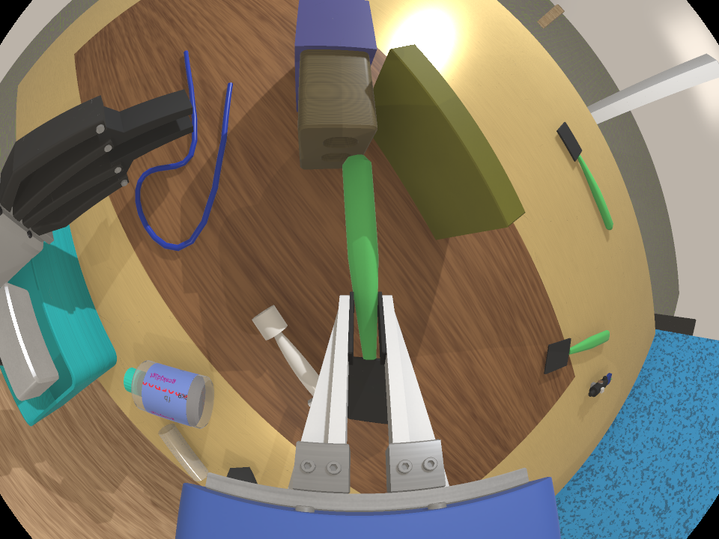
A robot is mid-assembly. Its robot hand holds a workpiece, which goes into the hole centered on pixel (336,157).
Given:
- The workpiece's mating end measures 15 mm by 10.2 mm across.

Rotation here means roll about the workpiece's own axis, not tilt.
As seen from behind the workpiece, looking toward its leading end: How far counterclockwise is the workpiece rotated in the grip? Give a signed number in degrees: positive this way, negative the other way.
+21

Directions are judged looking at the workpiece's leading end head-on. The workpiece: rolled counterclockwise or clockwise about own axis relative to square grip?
clockwise

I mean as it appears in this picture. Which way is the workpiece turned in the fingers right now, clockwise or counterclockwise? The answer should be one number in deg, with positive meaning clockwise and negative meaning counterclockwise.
-21
